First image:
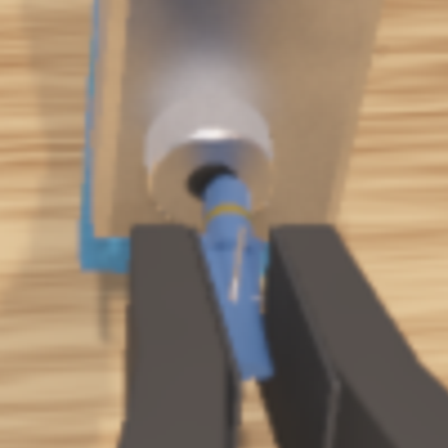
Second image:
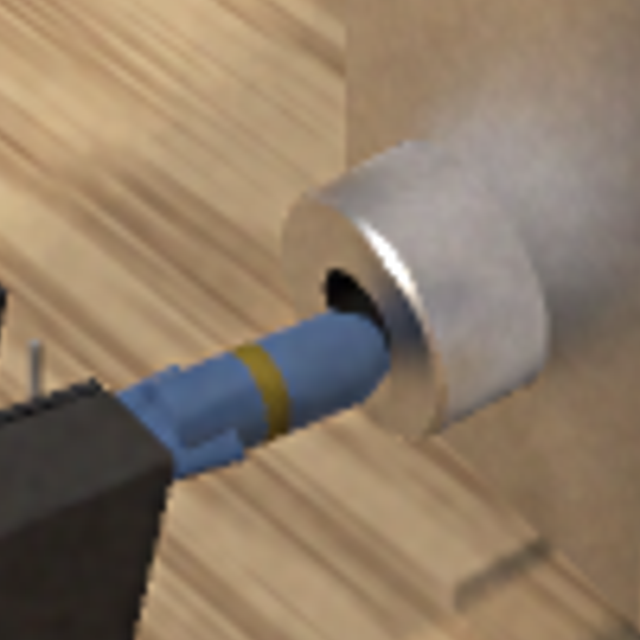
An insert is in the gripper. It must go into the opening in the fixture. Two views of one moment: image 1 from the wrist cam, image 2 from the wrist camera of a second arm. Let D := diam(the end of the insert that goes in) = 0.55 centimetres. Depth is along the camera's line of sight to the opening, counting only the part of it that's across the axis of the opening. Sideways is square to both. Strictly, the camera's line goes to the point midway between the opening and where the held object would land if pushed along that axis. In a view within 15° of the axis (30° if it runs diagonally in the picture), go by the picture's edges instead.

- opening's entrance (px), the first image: (211,183)
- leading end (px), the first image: (227,187)
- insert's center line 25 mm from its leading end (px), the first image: (232,322)
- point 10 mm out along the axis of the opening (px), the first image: (218,238)
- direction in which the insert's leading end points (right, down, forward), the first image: [0.12, -0.60, 0.79]
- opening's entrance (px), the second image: (357,319)
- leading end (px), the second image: (372,346)
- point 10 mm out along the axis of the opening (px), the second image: (211,396)
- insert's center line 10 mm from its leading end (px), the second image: (219,407)
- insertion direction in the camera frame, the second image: [0.83, -0.37, 0.41]
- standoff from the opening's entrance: 0.3 mm
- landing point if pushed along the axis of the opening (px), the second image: (377,344)
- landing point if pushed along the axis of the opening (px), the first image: (226,186)

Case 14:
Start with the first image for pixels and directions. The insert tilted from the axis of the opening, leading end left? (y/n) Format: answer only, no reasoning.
no

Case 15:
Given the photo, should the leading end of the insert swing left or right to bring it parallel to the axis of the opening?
left

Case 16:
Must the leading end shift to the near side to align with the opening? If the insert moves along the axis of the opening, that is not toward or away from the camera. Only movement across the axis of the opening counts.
yes

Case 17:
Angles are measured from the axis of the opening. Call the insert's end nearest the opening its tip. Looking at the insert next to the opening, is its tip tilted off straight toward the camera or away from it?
Its tip is tilted off away from the camera.

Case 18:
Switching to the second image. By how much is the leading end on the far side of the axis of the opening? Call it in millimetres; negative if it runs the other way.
-0.8

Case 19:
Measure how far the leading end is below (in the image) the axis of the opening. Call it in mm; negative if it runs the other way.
1.7
